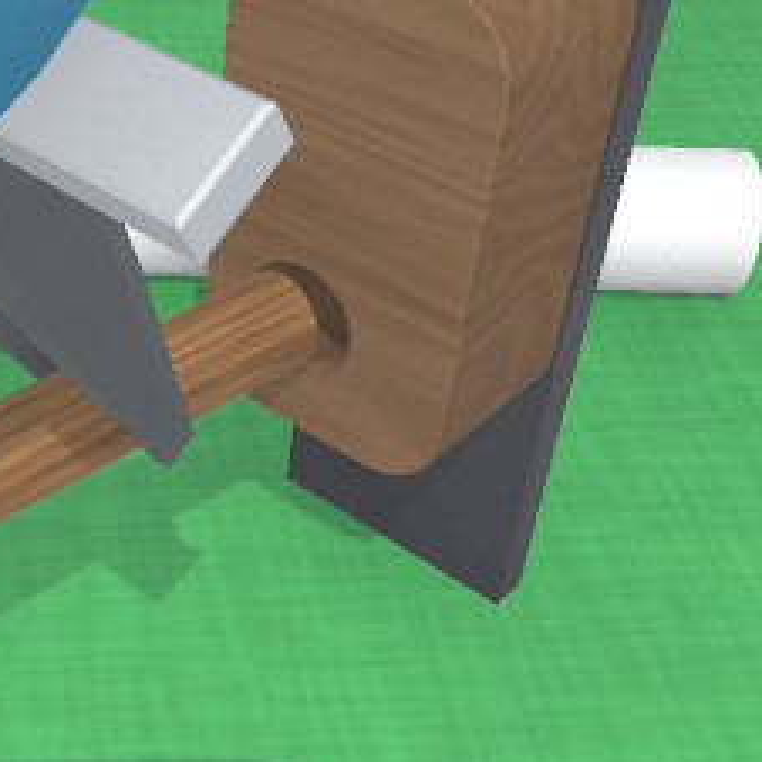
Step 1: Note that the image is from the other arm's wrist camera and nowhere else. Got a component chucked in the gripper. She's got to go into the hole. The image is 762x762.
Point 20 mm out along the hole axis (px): (206, 382)
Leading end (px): (282, 317)
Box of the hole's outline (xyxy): [258, 271, 341, 366]
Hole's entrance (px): (298, 319)
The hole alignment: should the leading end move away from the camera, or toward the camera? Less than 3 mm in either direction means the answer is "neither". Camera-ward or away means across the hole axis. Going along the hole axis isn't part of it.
neither
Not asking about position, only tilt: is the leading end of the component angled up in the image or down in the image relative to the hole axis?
Down
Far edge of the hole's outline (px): (270, 338)
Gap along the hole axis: 2 mm
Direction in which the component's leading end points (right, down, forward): [0.80, -0.41, 0.44]
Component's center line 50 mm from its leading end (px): (1, 459)
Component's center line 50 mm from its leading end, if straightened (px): (32, 483)
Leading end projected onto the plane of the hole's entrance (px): (289, 312)
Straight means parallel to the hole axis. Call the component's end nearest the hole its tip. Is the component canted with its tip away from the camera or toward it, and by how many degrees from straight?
Tip toward the camera, 4°
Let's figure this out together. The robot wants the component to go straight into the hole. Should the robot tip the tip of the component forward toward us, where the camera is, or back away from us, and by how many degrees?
Back away from us, 4 degrees.
